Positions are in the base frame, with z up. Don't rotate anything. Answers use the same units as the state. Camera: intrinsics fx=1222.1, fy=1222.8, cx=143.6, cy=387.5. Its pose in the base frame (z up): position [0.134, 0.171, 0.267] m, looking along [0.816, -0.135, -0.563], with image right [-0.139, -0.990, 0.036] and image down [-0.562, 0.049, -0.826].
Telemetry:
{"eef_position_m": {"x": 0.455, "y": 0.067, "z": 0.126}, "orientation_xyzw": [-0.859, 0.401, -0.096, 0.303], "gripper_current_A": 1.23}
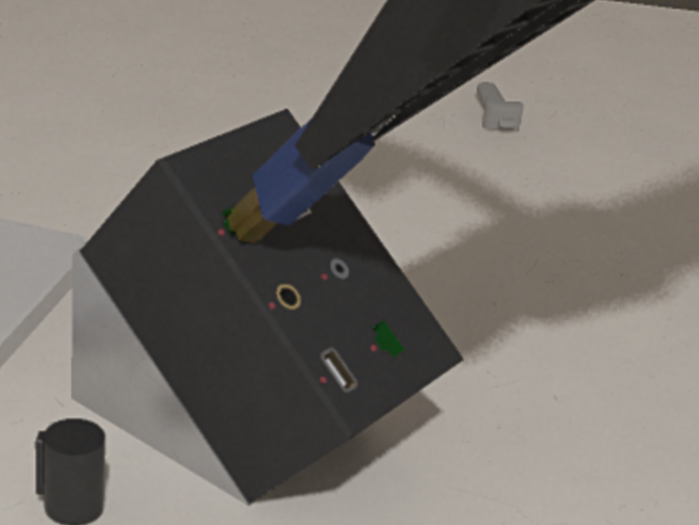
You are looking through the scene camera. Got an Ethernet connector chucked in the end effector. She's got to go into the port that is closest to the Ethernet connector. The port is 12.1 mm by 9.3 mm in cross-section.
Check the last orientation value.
[-0.859, 0.401, -0.096, 0.303]
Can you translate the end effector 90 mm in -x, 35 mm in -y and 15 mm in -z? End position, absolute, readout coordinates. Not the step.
{"x": 0.365, "y": 0.032, "z": 0.111}
